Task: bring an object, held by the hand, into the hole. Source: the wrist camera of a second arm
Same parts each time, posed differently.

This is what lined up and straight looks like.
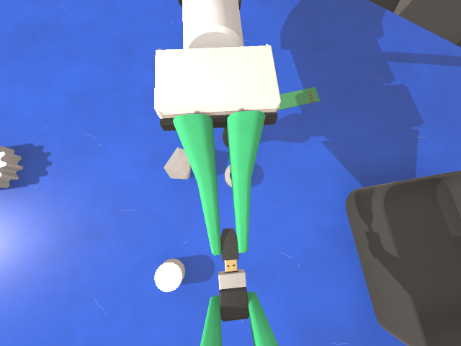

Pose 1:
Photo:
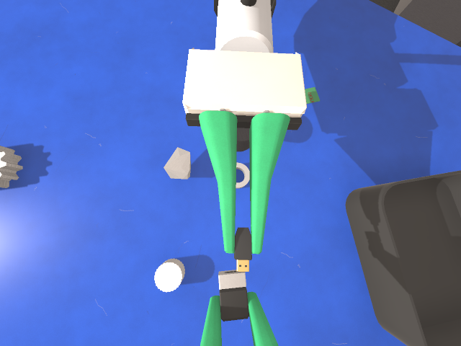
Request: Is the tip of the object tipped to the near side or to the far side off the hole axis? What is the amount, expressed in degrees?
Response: 3 degrees to the near side
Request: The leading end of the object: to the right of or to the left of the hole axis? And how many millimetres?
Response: 7.4 mm right
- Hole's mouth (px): (231, 271)

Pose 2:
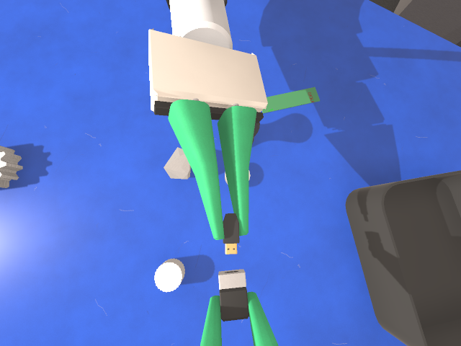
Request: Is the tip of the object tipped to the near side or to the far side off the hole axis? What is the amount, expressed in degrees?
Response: 1 degree to the far side
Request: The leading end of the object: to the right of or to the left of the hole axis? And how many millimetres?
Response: 0.8 mm right
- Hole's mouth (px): (231, 271)

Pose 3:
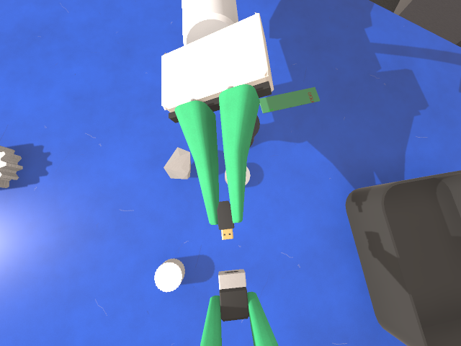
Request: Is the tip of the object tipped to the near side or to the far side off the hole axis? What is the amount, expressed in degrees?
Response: 0 degrees
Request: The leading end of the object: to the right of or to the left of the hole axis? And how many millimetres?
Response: 0.8 mm left
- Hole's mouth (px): (231, 271)
